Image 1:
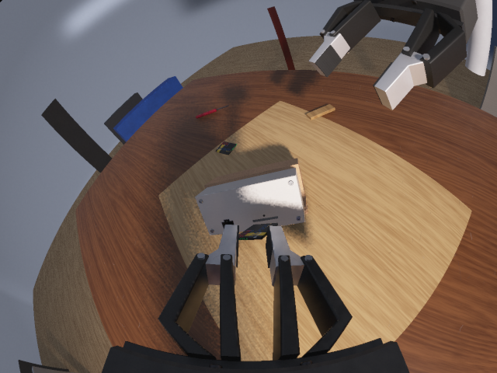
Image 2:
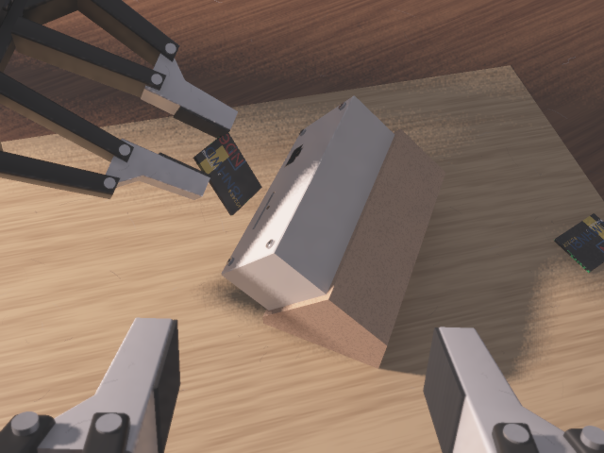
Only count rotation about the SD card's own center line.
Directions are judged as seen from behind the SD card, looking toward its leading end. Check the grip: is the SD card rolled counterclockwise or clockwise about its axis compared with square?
Counterclockwise
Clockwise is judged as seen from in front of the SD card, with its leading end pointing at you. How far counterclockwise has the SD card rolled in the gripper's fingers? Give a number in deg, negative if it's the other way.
-17
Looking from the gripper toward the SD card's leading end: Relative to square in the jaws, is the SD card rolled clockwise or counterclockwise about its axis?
Counterclockwise
